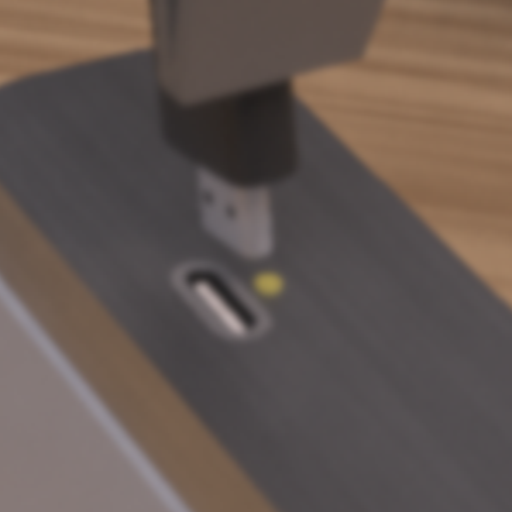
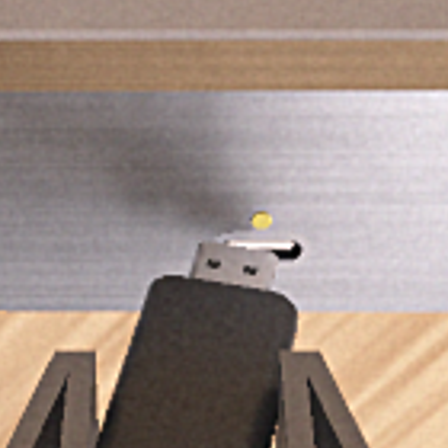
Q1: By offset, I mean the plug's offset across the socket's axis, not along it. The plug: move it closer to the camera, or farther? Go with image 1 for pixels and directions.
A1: Closer
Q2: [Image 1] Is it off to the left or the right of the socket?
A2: right
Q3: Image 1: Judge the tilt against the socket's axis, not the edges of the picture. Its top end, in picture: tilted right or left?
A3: left
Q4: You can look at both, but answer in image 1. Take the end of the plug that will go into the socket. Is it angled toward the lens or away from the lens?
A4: Toward the lens
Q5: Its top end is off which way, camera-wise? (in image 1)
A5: Away from the camera.
